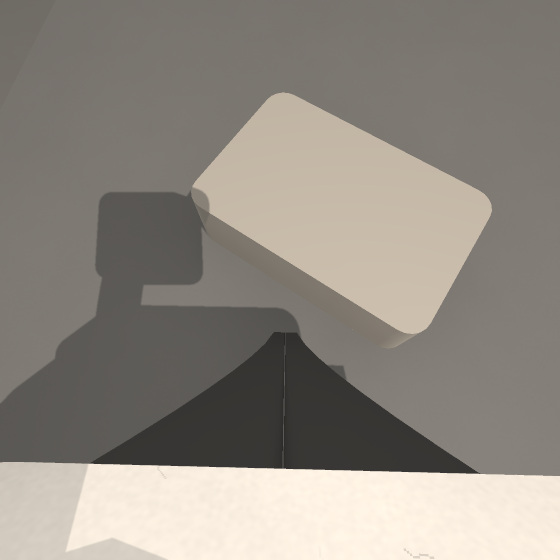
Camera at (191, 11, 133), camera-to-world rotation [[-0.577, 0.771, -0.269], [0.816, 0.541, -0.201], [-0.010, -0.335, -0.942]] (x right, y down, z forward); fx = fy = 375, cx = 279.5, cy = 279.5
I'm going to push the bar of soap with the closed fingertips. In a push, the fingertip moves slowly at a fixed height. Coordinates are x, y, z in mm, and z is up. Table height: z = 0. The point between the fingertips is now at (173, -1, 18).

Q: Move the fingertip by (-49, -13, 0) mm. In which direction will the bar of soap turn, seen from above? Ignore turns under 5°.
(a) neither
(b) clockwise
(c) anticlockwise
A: a
